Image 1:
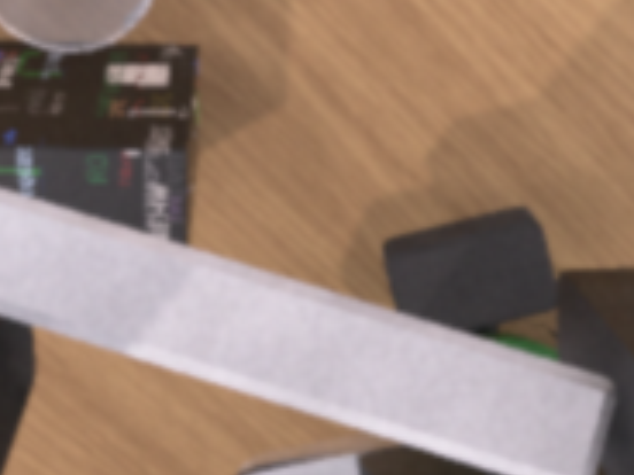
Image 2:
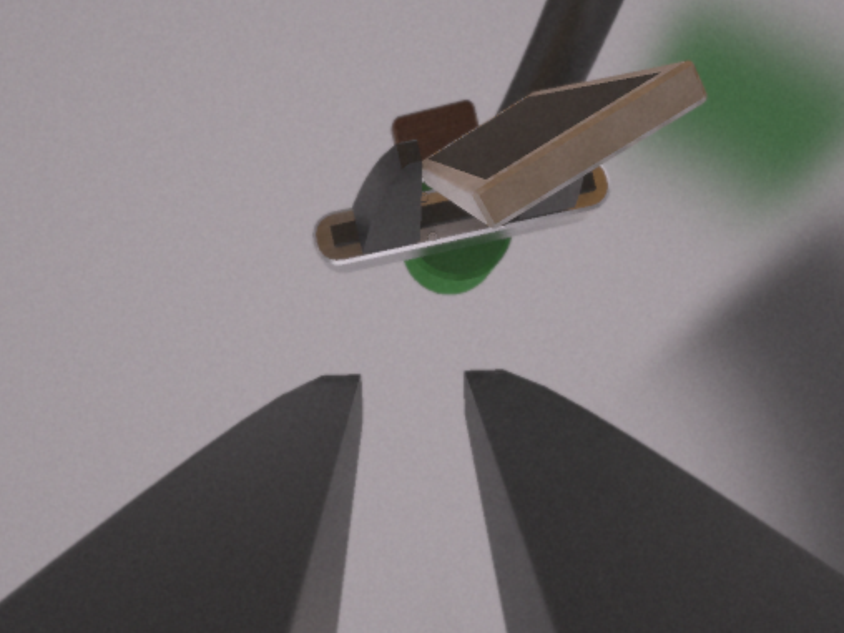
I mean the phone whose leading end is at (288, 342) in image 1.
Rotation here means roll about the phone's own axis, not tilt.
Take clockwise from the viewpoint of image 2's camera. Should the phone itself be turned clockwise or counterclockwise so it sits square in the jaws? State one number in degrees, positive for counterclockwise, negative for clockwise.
-19
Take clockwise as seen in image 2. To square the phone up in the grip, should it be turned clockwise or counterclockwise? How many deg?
clockwise, 19°
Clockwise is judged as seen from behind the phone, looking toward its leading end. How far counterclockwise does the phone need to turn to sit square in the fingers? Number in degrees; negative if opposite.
19
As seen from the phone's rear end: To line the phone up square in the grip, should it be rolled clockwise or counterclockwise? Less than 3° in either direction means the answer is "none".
counterclockwise
